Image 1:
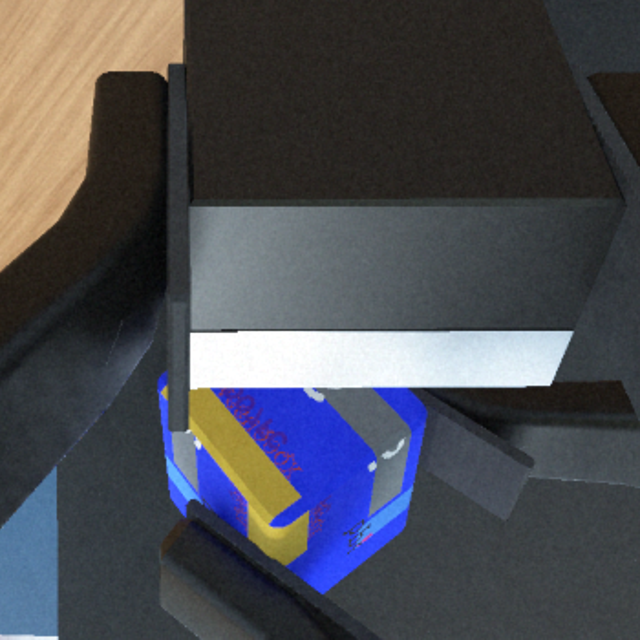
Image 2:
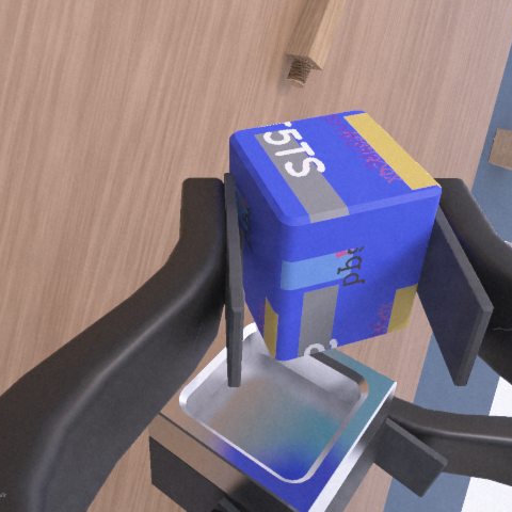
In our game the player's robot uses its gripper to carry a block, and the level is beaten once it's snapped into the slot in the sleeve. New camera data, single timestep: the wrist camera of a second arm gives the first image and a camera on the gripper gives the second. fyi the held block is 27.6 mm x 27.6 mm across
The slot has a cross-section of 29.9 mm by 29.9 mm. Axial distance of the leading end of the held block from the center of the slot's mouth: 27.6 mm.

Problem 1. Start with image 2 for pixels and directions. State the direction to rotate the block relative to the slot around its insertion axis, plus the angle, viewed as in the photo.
counterclockwise, 35°
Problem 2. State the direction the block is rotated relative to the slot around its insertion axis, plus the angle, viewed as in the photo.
clockwise, 35°
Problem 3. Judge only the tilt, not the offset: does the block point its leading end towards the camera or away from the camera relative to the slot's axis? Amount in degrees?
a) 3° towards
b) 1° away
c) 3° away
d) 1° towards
c
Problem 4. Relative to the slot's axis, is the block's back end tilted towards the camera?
yes
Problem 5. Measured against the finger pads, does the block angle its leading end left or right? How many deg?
1° right
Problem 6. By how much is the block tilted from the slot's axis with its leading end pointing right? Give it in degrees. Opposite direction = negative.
+1
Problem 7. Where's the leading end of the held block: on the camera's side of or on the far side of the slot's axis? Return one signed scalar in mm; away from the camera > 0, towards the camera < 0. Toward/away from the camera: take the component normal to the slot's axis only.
+3
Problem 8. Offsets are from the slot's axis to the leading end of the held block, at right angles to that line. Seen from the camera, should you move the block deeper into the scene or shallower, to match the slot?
Shallower
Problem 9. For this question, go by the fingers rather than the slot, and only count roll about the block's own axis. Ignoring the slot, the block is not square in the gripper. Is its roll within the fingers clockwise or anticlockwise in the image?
Anticlockwise
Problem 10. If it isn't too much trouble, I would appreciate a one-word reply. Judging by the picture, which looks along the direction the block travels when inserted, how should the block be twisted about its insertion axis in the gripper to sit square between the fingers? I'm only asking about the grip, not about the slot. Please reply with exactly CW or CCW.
CW
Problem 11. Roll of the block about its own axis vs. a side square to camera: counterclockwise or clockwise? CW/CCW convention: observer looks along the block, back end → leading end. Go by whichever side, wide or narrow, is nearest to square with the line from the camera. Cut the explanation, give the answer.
counterclockwise
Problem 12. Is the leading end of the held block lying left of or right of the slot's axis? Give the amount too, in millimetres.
5 mm right
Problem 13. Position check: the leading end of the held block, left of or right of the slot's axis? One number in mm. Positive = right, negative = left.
+5
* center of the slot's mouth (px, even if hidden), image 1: (345, 246)
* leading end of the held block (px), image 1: (290, 394)
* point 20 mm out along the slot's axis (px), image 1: (329, 341)
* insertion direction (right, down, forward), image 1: [0.02, -0.74, -0.67]
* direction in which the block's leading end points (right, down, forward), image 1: [-0.04, -0.74, -0.67]
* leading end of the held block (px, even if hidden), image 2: (313, 294)
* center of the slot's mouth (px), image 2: (275, 392)
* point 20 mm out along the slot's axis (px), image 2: (282, 328)
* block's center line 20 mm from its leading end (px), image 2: (322, 216)
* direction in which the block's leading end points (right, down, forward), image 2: [0.01, 0.80, 0.60]
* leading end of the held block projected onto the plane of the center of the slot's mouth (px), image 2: (300, 385)
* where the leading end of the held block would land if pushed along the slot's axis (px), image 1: (307, 267)
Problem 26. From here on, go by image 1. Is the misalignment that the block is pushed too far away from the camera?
No
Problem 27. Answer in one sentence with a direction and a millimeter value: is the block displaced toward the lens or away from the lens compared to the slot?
It is displaced 4 mm toward the lens.
